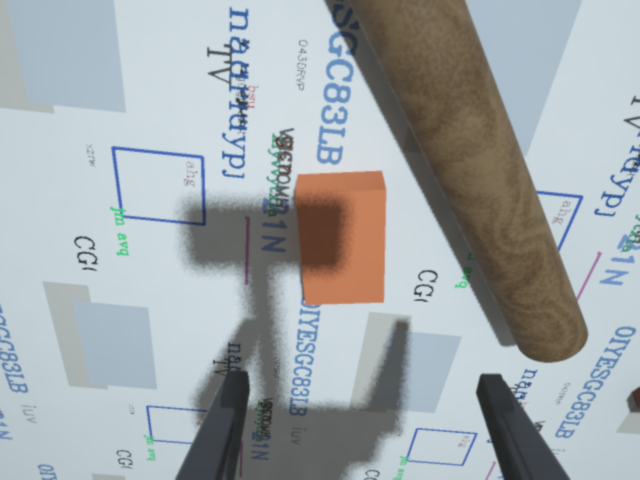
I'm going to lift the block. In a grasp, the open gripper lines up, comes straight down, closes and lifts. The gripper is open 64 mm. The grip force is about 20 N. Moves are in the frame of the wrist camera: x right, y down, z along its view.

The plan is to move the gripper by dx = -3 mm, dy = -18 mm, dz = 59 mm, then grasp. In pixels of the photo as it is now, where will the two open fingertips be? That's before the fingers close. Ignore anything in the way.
[263, 293] and [421, 294]

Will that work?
No.

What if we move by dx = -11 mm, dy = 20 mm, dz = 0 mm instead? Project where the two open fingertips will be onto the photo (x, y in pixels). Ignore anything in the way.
[209, 449] and [436, 452]

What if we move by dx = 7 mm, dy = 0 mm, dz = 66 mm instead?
[288, 334] and [441, 335]
